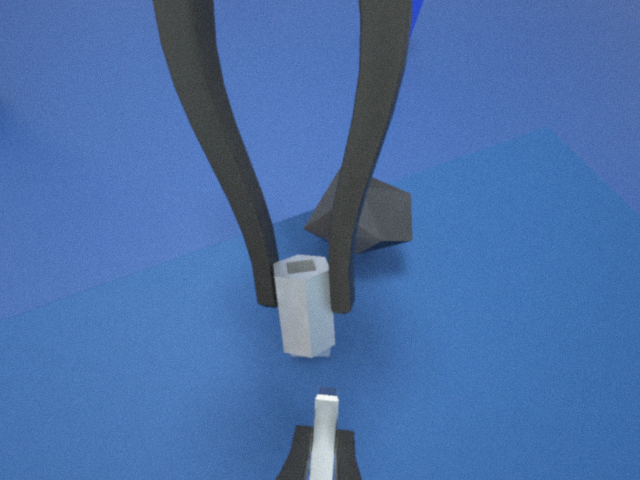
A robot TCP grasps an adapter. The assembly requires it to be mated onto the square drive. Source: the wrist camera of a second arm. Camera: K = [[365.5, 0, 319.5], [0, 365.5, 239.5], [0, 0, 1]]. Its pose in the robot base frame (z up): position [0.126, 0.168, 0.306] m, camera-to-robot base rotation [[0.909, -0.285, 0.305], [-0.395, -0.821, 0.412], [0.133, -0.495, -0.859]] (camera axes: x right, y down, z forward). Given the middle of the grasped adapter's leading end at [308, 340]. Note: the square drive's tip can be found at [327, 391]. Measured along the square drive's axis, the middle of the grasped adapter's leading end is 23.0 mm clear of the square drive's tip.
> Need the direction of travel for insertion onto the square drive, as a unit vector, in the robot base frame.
[-0.33, -0.76, -0.55]
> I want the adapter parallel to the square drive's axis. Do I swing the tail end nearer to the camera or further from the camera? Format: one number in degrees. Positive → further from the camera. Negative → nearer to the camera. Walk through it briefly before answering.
If it were straight, the adapter would be seen about 71° from end-on
It's seen about 54° from end-on
Its tail end leans 71 - 54 = 17° nearer to the camera, so its leading end points further from the camera
Final answer: 17
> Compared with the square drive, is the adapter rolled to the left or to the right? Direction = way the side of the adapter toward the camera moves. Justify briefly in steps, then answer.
Across its leading end, its midline runs from [283, 343] to [332, 336]
Matched to the square drive, that would run from [283, 340] to [332, 339]
So it's rolled about 12° to the right
Final answer: right
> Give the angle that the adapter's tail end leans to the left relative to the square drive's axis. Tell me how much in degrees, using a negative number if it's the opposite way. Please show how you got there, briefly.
Leading end at [308, 340]
30 mm back along its center line: [301, 268]
If it were straight, that would be at [313, 261]
The difference has a component of 10.9 px to the left
At about 2.75 px/mm, that's 10.9 / 2.75 = 4.0 mm
Its tail end leans asin(4.0 / 30) = 8° that way, so its leading end points to the right
Final answer: 8
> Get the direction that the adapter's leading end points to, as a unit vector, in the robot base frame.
[-0.10, -0.65, -0.76]
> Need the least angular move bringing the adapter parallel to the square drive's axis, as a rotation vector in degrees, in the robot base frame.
[-13, 12, -8]
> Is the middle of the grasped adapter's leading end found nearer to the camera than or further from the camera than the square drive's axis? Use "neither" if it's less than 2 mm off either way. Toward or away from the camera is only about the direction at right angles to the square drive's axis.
nearer
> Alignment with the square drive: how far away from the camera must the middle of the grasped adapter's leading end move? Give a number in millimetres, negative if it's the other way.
7.6
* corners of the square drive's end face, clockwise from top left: [318, 386], [337, 387], [337, 397], [317, 395]
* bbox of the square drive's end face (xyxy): [317, 386, 337, 397]
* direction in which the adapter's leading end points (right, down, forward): [0.07, 0.93, 0.35]
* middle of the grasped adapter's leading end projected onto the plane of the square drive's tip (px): [303, 398]
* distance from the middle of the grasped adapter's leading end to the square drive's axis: 12.0 mm
